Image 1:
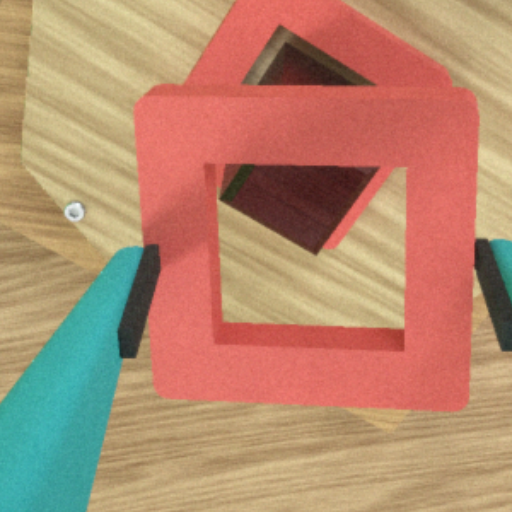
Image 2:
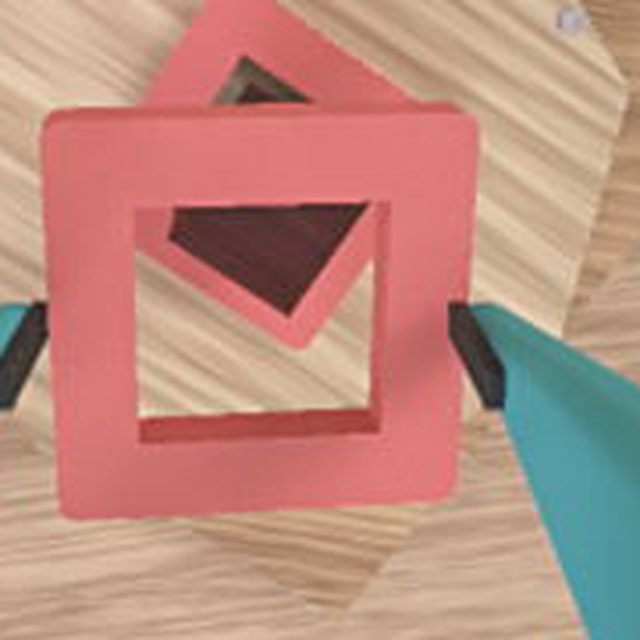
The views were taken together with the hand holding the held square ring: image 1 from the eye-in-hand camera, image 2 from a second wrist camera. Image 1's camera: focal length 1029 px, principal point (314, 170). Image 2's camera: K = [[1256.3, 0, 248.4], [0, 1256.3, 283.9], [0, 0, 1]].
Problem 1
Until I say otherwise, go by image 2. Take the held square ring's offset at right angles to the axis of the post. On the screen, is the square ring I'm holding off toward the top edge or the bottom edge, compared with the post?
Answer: bottom
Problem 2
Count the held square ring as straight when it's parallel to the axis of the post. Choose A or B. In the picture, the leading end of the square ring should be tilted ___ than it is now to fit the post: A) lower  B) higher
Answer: A
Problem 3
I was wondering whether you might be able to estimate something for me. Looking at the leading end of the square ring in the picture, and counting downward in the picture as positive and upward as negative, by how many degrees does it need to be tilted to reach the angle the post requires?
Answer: +4°
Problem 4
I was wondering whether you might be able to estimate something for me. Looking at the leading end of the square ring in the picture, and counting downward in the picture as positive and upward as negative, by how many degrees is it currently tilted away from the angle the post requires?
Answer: -4°
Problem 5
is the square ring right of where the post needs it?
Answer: no
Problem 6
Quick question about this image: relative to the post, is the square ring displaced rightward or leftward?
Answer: It's displaced leftward.
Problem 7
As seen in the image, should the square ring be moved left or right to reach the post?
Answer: Right
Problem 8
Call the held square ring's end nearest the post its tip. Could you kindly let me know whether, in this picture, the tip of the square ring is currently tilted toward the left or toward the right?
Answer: The tip is tilted toward the left.
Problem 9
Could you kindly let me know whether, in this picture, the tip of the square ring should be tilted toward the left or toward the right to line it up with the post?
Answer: The tip should be tilted toward the right.
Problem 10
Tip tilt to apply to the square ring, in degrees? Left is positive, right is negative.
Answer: -7°
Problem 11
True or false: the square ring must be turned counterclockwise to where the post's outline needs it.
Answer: False
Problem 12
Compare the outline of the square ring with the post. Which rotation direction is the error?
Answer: Counterclockwise
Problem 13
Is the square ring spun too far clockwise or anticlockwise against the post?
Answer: anticlockwise
